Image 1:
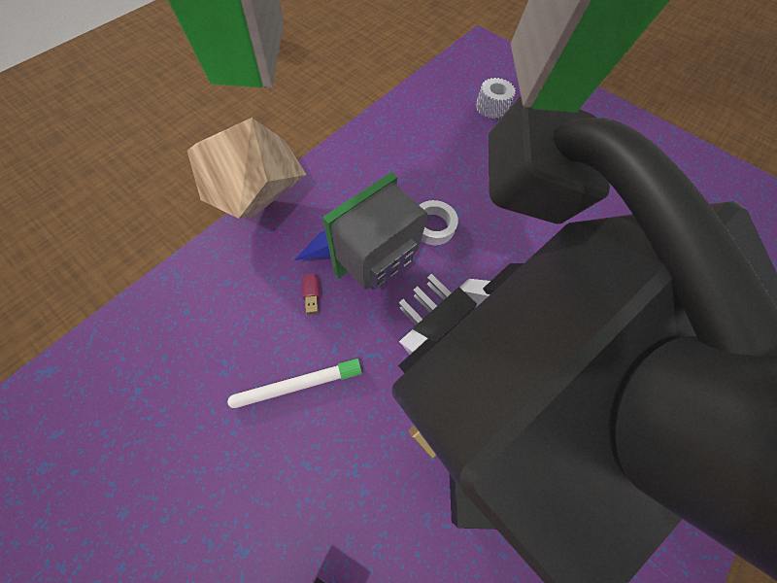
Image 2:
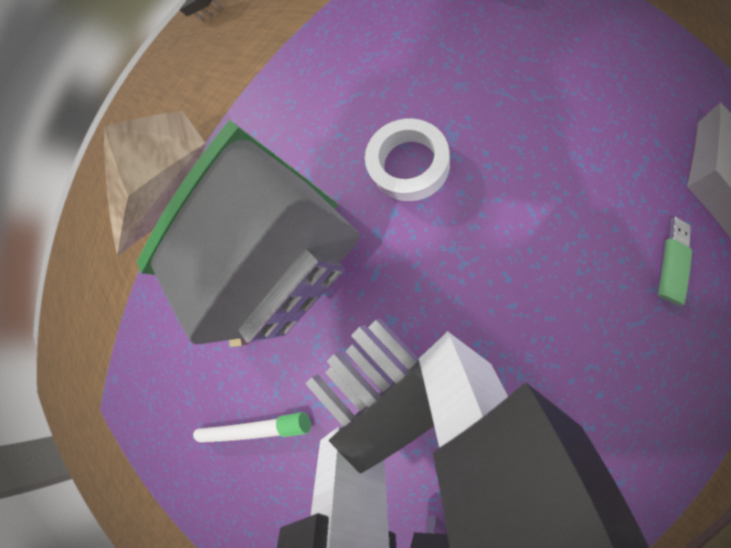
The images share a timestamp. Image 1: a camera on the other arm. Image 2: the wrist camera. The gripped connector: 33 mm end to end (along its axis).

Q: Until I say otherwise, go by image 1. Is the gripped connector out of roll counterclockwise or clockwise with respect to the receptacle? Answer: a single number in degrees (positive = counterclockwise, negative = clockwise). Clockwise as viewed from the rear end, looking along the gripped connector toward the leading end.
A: 9

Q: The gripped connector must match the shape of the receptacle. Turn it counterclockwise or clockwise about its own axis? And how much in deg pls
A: Clockwise, 9°

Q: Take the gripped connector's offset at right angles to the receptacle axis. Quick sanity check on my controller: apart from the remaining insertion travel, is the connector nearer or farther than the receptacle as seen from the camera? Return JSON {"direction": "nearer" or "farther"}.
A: {"direction": "farther"}

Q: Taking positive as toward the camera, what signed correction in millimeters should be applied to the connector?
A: +3.4 mm

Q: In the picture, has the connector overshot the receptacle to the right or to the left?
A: It has overshot to the left.

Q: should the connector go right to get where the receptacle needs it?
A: yes

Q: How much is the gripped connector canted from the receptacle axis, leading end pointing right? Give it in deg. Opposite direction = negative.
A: 0

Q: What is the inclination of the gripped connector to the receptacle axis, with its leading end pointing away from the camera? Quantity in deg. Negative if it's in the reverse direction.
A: 1

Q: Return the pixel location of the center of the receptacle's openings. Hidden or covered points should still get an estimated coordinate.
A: (395, 267)

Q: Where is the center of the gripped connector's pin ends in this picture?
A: (415, 291)

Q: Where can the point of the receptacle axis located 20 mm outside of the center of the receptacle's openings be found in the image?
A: (416, 289)

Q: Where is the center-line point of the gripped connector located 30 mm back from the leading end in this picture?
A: (449, 325)

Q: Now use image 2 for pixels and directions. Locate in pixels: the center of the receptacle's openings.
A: (298, 304)

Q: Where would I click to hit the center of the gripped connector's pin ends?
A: (342, 351)

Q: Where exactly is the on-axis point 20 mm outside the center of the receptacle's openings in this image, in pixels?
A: (339, 352)

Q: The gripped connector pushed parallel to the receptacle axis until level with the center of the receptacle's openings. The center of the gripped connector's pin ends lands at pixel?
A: (303, 306)

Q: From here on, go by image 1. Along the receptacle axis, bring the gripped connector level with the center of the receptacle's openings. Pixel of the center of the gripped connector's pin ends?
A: (394, 270)
